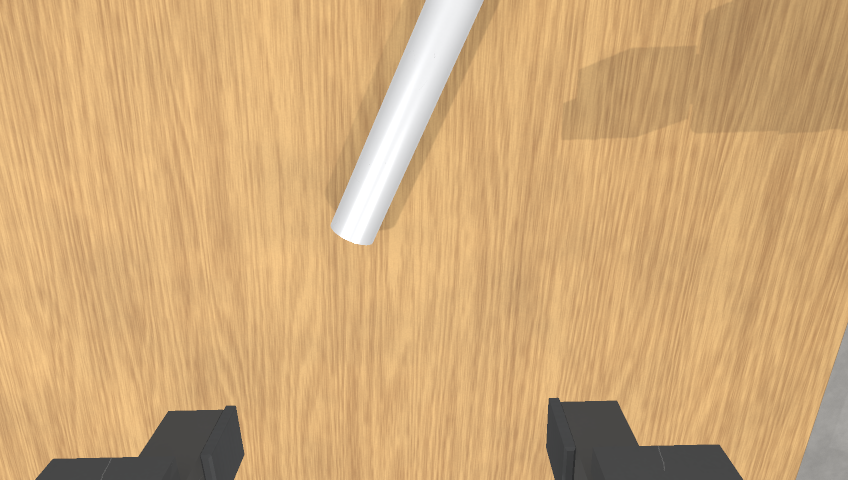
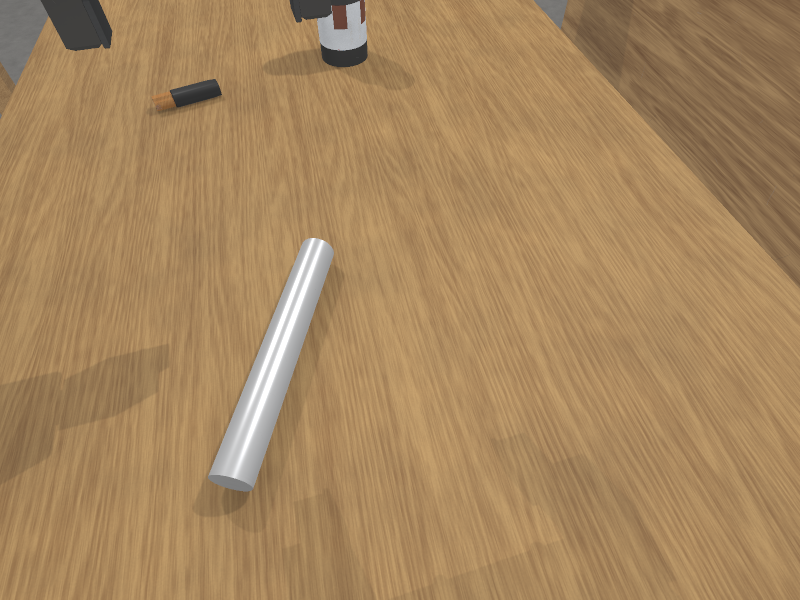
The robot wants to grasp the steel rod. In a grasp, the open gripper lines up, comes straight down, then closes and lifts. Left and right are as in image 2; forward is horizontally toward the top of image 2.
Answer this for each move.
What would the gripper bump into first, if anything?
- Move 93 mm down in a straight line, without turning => Nothing
